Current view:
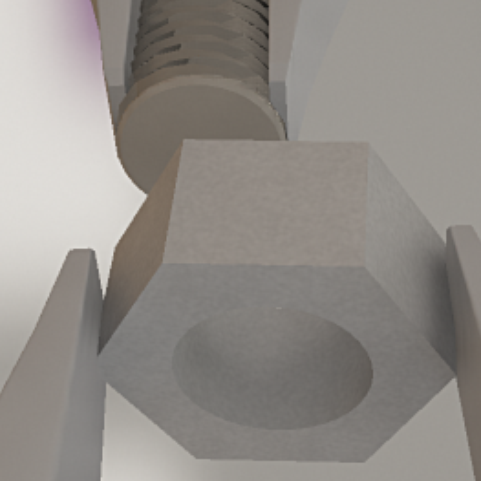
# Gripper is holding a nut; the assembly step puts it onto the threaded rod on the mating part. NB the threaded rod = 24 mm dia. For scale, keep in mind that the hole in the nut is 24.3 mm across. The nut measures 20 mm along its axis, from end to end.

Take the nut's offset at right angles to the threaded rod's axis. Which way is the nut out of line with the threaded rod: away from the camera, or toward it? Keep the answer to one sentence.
It is out of line away from the camera.

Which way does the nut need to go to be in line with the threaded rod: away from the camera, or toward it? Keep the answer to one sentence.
It needs to go toward the camera.

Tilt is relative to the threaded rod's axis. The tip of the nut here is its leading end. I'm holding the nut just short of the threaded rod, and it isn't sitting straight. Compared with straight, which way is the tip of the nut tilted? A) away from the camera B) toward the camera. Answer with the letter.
B

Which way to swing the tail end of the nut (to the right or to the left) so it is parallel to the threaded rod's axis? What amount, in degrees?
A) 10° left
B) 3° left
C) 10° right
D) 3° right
D

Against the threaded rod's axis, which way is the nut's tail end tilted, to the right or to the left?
left

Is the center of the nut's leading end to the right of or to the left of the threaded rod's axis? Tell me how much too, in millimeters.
11.3 mm right

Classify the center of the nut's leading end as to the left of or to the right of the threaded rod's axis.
right
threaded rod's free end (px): (201, 151)
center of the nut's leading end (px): (283, 248)
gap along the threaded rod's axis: 13.8 mm
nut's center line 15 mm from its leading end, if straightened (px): (283, 330)
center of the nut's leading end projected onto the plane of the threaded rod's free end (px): (283, 181)
